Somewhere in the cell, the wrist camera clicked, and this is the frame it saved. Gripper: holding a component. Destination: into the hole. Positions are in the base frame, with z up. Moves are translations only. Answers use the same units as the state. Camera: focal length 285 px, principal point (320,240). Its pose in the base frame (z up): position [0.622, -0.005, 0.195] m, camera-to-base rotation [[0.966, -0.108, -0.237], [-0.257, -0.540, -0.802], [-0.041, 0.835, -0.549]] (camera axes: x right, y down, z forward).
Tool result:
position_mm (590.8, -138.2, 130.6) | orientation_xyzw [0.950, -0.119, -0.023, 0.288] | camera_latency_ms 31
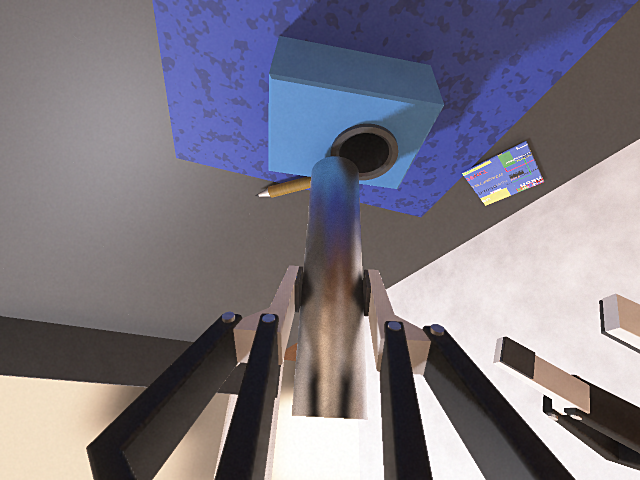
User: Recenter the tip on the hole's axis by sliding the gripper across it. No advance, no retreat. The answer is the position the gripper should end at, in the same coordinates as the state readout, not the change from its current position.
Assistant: (611.0, -132.2, 130.6)
